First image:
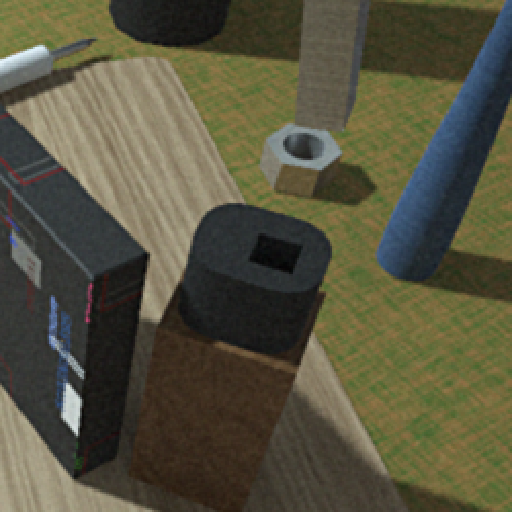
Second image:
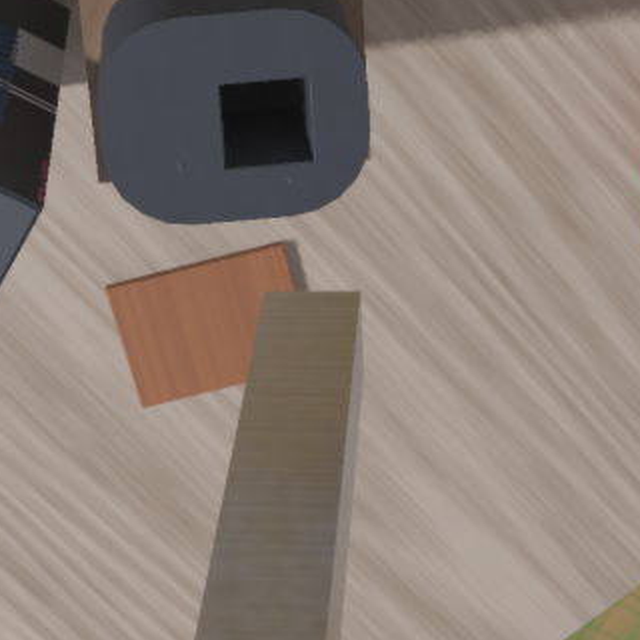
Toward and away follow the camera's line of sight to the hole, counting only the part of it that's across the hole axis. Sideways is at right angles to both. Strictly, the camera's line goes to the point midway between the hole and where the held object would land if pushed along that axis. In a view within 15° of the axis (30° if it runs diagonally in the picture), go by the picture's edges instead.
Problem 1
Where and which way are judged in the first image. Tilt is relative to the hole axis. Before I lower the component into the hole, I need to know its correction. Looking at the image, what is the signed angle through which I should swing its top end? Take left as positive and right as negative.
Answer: -9.5°
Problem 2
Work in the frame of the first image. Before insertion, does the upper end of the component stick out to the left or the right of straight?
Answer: left
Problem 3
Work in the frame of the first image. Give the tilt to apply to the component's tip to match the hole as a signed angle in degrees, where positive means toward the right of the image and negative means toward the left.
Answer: -9.5°
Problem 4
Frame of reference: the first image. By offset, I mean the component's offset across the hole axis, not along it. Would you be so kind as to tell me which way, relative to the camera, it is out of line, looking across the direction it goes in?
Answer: Toward the camera
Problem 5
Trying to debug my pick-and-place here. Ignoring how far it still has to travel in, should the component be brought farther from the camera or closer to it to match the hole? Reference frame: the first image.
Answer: Farther
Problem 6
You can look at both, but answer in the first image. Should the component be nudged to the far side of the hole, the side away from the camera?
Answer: Yes
